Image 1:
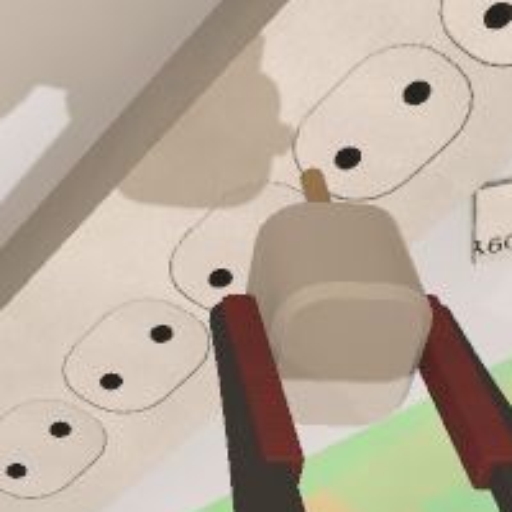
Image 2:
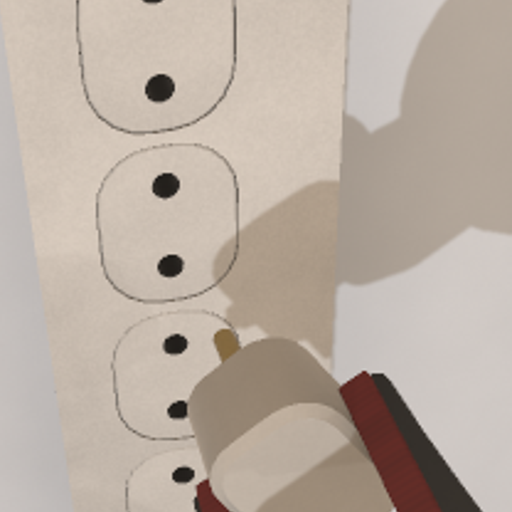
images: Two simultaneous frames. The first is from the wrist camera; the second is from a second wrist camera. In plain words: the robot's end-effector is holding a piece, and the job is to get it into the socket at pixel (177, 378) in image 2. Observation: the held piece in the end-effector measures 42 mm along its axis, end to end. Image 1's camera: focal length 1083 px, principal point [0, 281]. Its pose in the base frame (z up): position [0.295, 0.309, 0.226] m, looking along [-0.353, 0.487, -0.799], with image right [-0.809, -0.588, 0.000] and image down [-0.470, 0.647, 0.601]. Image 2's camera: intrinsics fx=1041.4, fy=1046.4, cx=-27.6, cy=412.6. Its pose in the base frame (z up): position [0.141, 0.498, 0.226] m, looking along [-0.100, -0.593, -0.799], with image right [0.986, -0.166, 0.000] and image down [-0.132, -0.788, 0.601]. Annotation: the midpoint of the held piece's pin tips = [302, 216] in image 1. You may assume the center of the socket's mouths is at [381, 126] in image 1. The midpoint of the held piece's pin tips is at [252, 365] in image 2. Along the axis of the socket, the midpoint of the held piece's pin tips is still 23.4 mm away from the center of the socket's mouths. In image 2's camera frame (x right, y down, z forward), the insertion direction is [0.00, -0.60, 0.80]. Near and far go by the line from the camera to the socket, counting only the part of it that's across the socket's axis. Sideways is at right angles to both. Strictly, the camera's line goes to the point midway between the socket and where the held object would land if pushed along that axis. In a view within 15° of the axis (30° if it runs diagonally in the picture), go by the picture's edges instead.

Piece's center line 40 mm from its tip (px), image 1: [342, 356]
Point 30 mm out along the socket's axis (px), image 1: [426, 204]
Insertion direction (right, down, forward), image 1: [0.00, -0.60, 0.80]
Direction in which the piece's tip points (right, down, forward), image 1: [0.05, -0.63, 0.77]
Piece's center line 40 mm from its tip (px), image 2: [305, 483]
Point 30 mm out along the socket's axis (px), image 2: [199, 460]
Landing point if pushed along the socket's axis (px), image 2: [229, 305]
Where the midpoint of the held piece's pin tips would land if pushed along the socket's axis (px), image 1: [277, 155]
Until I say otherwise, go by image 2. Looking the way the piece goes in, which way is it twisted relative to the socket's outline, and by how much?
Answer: Counterclockwise, 36°
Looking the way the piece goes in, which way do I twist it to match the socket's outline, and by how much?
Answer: Clockwise, 36°
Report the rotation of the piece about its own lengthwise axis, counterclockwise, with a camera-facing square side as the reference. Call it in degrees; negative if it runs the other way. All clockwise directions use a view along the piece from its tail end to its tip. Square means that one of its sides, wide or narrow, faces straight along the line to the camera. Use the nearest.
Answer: 17
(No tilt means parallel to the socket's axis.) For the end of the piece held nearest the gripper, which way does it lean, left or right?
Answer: right
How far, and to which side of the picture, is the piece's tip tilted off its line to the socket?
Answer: 2° to the left
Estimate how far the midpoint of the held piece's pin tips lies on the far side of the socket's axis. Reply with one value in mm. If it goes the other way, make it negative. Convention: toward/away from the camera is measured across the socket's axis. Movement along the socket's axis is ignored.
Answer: -15
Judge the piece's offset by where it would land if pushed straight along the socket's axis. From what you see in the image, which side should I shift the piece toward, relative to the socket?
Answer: The left
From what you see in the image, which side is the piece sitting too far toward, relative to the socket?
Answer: The right
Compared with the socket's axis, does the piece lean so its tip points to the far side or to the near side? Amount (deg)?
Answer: Far side, 3°
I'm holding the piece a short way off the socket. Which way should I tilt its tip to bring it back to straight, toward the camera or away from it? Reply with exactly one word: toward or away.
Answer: toward
